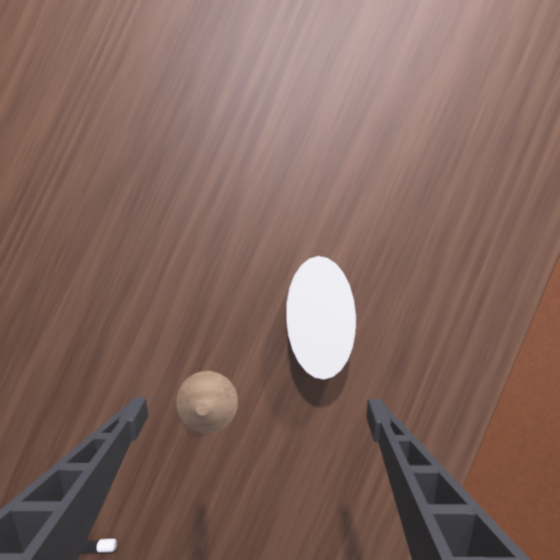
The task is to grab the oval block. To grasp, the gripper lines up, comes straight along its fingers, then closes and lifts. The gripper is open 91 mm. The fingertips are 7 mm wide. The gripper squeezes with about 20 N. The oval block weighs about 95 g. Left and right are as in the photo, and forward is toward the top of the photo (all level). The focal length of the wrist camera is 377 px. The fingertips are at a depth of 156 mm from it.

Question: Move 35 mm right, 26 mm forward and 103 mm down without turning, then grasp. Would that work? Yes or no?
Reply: Yes

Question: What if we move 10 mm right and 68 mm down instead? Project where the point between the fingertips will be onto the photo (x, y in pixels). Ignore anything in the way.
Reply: (281, 372)

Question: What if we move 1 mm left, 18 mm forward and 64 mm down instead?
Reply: (263, 343)

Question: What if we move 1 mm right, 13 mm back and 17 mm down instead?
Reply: (261, 424)

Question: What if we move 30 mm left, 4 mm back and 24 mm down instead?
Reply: (196, 401)
